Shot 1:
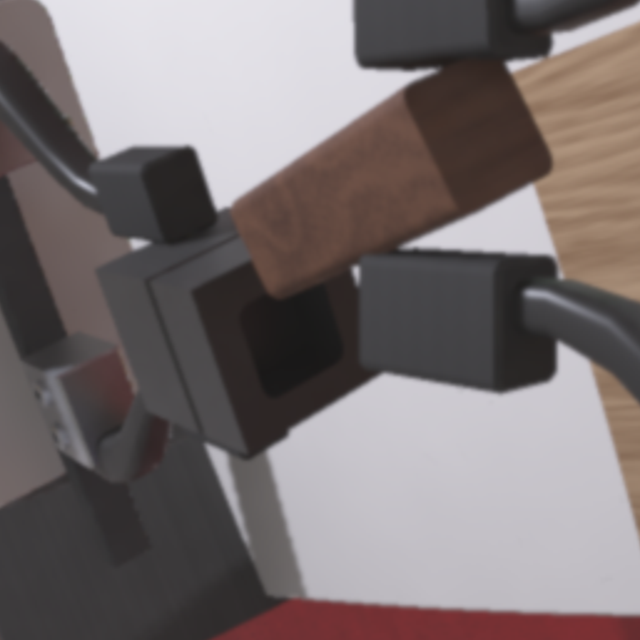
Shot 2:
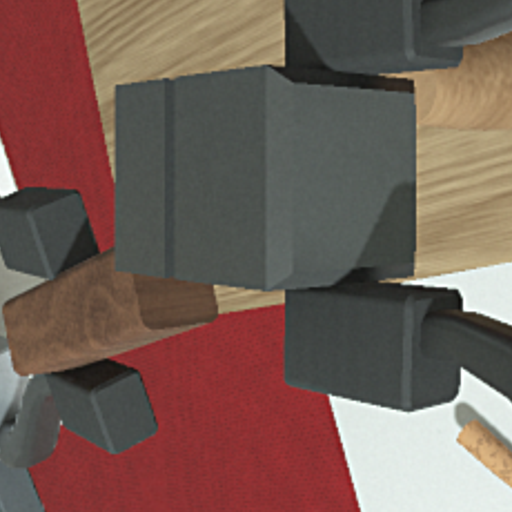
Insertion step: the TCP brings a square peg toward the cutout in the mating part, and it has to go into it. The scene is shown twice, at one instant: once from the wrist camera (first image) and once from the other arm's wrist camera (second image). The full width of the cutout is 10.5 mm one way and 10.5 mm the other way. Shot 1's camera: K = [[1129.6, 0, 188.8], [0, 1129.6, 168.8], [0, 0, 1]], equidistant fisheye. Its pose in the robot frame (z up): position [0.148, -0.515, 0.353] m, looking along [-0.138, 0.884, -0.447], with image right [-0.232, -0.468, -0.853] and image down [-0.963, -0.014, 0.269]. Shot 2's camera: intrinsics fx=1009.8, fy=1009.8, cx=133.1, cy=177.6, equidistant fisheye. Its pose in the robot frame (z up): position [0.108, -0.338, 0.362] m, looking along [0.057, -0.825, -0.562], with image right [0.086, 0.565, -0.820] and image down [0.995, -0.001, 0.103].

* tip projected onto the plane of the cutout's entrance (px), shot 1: [269, 230]
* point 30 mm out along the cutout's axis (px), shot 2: [48, 178]
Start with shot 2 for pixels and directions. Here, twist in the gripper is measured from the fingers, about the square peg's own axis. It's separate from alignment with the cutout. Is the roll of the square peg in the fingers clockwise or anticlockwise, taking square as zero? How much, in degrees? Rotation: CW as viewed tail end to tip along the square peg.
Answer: 19° anticlockwise
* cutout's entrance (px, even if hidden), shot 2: [189, 178]
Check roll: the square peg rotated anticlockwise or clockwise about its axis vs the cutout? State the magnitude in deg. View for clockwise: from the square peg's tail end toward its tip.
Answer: 2° clockwise
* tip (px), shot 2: [173, 279]
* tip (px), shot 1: [293, 232]
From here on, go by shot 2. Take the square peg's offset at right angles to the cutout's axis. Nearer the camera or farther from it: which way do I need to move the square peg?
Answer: Nearer the camera.
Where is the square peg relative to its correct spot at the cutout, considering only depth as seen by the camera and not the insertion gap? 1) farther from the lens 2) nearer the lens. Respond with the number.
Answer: 1
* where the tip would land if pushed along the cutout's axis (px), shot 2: [197, 282]
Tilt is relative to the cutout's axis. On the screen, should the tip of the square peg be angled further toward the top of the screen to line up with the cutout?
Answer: No
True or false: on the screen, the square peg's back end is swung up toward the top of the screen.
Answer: False
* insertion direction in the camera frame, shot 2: [0.56, 0.00, -0.83]
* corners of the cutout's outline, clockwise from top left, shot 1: [235, 309], [318, 265], [347, 357], [267, 404]
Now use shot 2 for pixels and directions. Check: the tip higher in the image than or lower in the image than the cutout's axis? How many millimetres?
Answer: 11 mm lower
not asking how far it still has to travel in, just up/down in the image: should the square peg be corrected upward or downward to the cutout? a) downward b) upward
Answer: b
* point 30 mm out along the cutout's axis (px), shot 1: [503, 383]
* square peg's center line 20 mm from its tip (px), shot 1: [401, 174]
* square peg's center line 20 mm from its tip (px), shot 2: [83, 317]
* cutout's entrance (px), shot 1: [293, 334]
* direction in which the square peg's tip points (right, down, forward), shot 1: [-0.35, 0.28, 0.89]
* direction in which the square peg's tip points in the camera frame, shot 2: [0.53, -0.32, -0.79]
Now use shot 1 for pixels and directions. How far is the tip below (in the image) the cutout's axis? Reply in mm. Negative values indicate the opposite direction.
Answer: -10
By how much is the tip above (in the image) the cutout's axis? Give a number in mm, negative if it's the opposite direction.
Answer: 10
